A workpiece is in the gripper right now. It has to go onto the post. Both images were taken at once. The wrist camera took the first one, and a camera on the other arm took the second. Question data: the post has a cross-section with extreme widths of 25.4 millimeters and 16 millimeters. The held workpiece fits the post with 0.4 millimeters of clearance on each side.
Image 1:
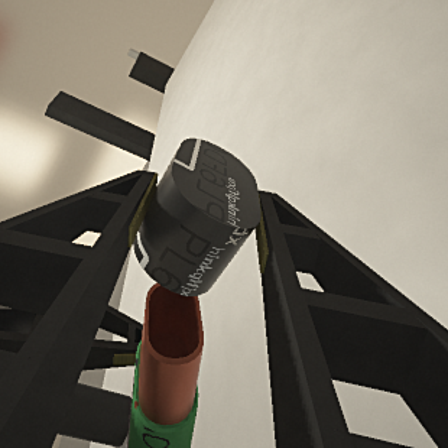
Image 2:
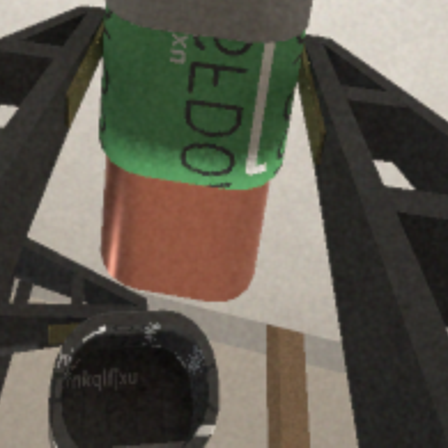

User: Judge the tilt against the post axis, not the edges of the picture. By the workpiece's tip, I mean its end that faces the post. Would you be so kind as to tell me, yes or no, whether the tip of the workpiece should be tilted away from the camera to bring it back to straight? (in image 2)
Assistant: Yes

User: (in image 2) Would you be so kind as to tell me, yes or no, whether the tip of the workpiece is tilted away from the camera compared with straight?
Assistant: No

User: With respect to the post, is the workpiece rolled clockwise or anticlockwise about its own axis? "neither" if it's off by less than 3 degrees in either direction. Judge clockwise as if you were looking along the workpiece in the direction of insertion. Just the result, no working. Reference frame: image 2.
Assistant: clockwise

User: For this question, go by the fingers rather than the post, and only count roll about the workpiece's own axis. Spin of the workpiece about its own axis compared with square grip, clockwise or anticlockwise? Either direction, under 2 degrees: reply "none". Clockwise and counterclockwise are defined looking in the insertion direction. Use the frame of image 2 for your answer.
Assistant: none

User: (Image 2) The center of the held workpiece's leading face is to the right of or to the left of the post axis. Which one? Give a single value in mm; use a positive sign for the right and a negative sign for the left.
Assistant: -4.6

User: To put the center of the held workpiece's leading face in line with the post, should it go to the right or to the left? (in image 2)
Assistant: right

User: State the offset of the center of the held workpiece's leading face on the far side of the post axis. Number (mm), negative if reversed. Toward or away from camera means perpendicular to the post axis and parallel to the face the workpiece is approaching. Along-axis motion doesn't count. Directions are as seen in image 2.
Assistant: -1.9

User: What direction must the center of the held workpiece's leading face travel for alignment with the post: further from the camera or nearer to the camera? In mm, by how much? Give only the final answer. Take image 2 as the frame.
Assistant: 1.9 mm further
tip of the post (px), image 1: (173, 316)
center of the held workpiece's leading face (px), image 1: (179, 236)
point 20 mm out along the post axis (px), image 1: (181, 258)
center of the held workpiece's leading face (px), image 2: (136, 384)
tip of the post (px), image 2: (178, 246)
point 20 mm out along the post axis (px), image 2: (168, 333)
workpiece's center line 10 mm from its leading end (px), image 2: (130, 396)
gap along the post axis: 30.5 mm
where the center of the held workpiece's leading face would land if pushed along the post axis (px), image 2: (148, 253)
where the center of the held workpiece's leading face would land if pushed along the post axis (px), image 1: (166, 332)

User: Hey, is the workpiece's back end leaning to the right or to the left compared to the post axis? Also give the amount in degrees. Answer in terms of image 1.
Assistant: 21 degrees right
